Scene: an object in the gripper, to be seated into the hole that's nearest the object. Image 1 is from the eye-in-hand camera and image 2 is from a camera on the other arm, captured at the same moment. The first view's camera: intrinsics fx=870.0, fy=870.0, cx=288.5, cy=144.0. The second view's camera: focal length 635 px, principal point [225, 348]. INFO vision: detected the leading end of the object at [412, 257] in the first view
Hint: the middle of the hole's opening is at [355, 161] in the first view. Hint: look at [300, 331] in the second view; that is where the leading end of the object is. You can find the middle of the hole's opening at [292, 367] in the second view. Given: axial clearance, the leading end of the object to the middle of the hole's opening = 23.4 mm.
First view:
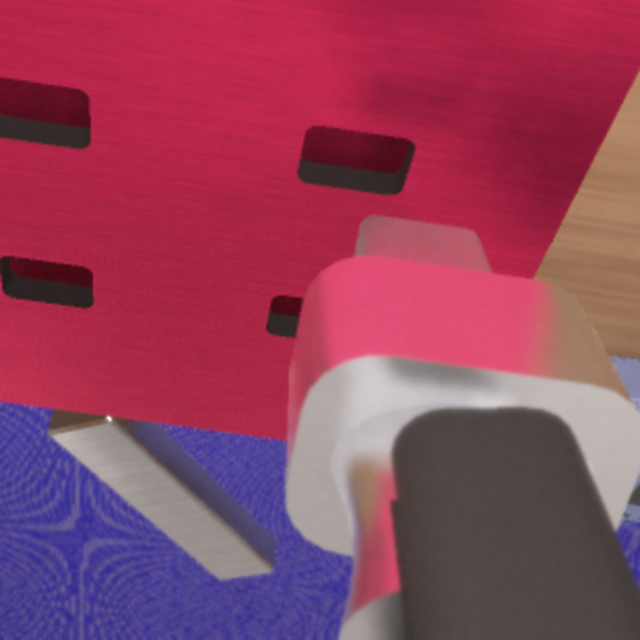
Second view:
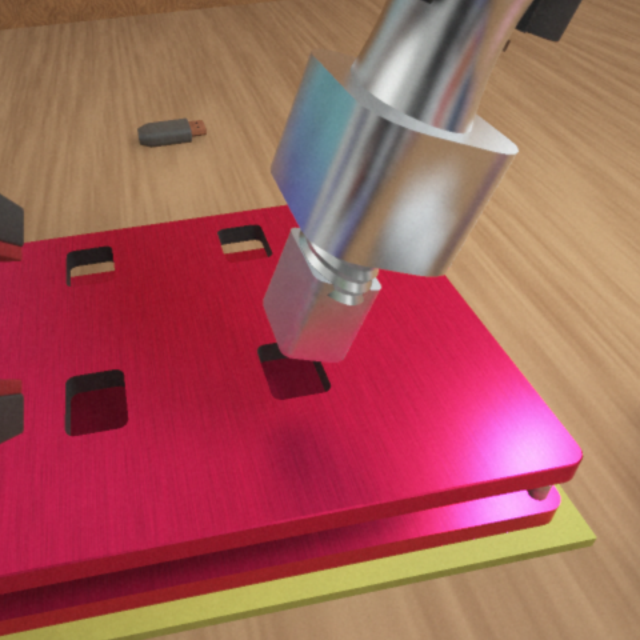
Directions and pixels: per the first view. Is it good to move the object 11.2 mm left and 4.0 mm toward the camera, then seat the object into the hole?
Not yet. Tilt the object's rear end 4° left and 20° away from the camera, pivoting on its leading end. Then make that move, and guide it straight in.
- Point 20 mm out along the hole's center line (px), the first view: [354, 231]
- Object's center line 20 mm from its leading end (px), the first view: [425, 314]
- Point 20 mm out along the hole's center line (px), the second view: [293, 312]
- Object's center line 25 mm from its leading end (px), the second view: [340, 244]
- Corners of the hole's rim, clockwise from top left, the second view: [255, 345], [310, 336], [334, 390], [273, 401]
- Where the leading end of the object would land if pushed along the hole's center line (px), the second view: [298, 397]
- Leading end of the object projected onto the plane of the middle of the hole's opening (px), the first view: [408, 174]
